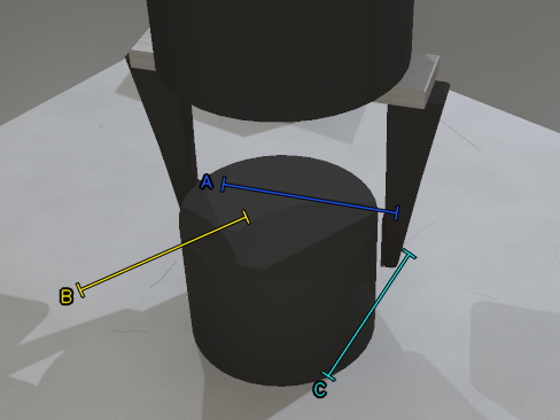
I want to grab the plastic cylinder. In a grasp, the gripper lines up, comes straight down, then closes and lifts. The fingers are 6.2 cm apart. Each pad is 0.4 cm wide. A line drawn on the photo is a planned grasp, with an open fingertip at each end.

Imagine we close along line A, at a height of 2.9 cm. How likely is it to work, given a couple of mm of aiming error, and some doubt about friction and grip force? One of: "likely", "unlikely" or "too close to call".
unlikely
